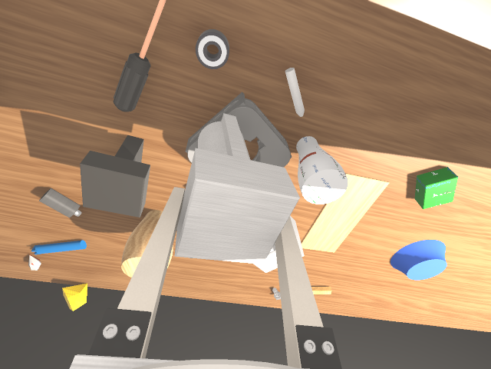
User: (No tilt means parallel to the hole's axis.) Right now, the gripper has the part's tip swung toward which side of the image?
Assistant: Left
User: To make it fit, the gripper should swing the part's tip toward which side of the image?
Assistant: Right
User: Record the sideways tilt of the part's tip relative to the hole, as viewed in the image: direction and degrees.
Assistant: Left, 6°
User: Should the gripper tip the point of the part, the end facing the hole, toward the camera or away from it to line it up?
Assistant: Toward the camera
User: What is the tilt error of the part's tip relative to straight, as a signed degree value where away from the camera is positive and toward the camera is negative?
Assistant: +4°
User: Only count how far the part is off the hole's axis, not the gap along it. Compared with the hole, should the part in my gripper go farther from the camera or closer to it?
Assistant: It should go farther from the camera.
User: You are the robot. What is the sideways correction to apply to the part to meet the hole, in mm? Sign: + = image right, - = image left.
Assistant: +15.9 mm
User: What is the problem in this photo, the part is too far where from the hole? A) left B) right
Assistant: A
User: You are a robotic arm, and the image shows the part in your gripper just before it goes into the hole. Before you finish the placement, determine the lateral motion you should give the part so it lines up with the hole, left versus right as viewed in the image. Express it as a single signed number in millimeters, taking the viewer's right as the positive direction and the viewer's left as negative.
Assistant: +15.9 mm
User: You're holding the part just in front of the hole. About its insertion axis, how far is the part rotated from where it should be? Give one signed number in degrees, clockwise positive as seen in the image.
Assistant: -31°
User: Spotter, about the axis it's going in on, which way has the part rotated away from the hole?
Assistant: Counterclockwise
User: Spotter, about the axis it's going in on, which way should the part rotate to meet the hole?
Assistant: Clockwise
